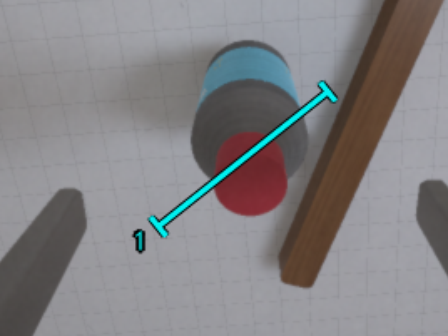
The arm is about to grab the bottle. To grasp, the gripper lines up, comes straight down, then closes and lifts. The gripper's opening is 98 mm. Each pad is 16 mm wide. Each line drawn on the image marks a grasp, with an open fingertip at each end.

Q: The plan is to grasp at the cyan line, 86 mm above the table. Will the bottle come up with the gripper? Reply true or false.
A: true
